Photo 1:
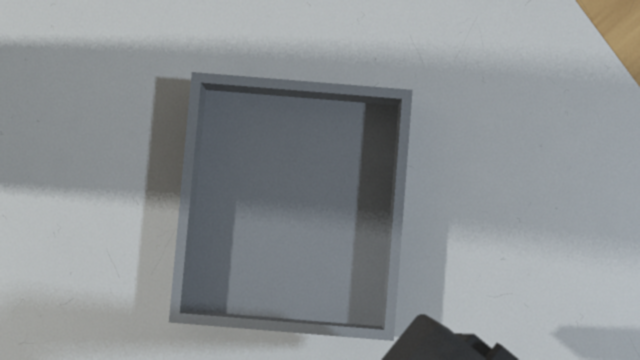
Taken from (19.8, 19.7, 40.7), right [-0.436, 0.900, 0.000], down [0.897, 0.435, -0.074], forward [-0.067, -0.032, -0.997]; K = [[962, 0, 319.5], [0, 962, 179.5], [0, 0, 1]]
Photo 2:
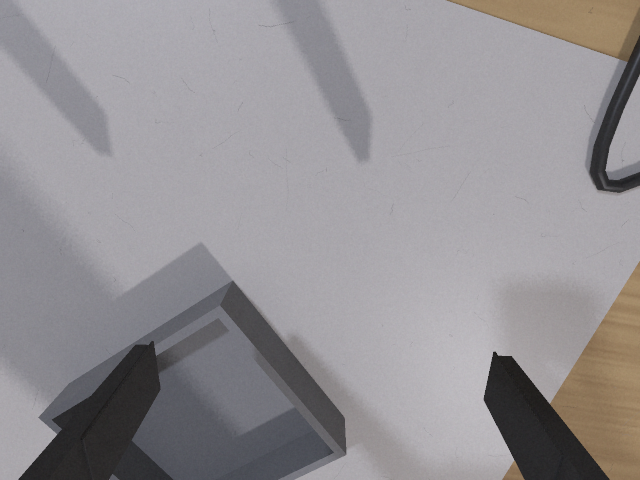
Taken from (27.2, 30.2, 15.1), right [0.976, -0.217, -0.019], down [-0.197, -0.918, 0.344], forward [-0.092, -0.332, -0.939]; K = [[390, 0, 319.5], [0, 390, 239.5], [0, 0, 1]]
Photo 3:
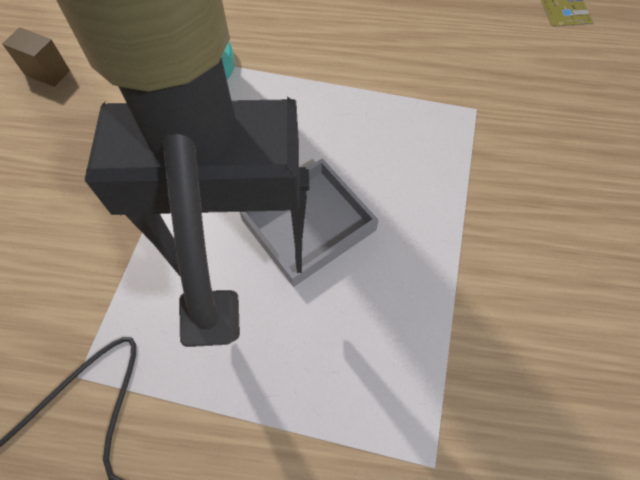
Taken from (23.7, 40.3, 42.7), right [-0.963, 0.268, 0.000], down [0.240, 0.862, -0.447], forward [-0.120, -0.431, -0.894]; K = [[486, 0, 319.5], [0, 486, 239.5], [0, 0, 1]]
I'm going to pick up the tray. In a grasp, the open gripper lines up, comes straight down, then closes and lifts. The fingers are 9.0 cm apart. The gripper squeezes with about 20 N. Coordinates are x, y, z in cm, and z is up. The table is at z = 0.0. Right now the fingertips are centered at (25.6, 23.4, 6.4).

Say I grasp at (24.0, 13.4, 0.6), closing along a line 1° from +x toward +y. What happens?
A finger hits the tray on the way in.
